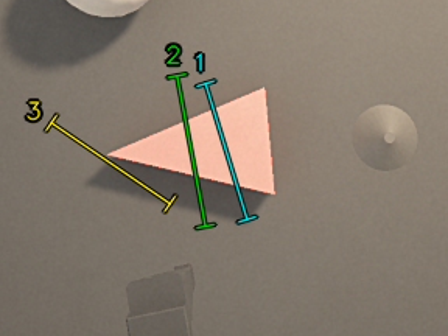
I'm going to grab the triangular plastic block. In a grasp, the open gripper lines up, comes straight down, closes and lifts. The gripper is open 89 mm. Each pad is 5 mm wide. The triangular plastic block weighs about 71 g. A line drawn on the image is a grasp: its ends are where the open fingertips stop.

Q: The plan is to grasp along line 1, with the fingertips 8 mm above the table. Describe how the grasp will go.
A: It's held firmly, and lifts cleanly.
